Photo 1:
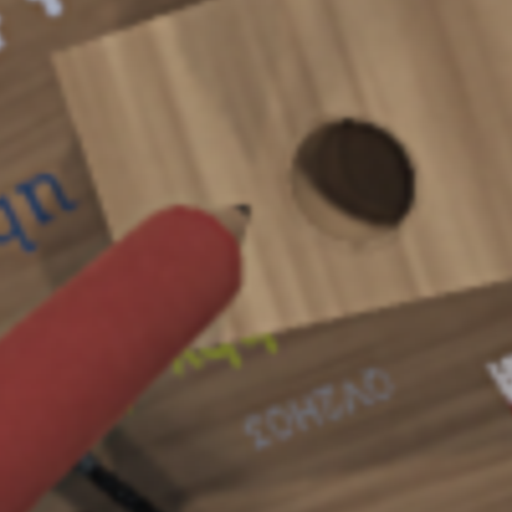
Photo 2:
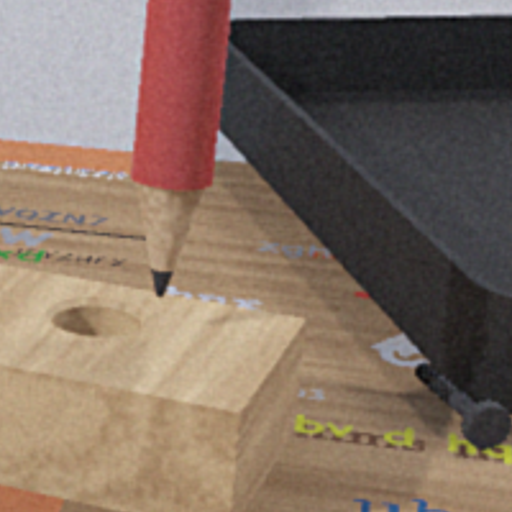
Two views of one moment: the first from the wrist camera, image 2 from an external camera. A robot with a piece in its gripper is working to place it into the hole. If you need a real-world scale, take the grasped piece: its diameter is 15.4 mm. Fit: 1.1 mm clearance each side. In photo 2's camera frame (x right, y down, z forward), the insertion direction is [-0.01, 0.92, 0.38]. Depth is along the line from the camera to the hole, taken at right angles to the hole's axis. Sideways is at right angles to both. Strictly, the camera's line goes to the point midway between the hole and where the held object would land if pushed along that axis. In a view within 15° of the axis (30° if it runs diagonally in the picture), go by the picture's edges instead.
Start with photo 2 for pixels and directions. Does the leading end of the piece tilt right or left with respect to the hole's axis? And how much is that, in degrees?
Left, 1°
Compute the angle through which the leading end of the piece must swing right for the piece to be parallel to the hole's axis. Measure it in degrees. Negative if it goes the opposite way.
1
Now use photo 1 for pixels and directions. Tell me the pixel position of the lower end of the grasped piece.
[244, 208]
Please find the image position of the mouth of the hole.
[348, 183]
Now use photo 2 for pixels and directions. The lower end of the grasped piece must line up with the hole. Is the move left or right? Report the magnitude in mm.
Left, 11.8 mm
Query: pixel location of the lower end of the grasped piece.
[159, 296]
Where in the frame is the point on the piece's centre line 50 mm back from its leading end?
[185, 37]
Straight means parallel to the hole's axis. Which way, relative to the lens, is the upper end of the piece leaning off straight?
Away from the lens
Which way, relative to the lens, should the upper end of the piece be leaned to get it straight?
Toward the lens
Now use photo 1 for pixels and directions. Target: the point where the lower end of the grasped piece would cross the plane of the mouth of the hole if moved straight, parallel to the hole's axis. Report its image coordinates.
[262, 198]
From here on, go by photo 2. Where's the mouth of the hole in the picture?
[96, 316]
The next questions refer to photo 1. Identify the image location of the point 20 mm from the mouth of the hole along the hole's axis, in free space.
[299, 213]
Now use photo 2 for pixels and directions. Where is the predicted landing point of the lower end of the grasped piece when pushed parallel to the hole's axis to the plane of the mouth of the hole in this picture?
[157, 330]
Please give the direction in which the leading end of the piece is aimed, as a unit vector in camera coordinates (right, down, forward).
[-0.05, 0.95, 0.30]
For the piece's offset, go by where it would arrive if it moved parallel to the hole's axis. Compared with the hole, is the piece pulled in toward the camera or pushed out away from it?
Pulled in
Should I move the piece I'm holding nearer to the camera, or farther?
I should move it farther.
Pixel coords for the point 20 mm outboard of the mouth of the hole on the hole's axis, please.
[102, 220]
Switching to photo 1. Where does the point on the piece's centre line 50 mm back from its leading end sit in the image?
[105, 336]
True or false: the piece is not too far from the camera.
False
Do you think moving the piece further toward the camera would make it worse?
No
